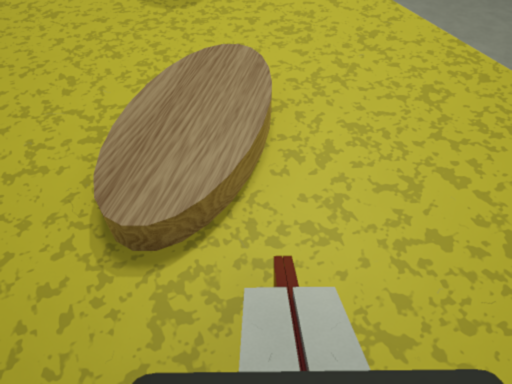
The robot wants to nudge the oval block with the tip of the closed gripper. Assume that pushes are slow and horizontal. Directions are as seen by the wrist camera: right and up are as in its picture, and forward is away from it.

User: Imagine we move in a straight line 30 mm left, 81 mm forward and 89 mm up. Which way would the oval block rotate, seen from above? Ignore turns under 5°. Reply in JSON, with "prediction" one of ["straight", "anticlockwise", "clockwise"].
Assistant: {"prediction": "anticlockwise"}

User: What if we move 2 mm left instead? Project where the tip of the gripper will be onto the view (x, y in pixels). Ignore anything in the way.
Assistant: (277, 276)

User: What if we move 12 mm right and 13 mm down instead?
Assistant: (311, 306)
